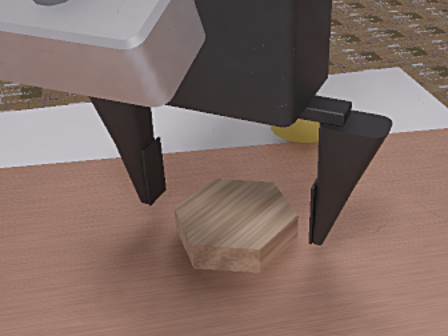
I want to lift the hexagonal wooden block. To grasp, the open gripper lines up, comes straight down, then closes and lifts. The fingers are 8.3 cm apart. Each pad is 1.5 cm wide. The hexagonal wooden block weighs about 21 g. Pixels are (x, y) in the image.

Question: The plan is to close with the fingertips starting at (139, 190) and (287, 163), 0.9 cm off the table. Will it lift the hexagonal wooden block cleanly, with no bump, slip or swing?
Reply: No
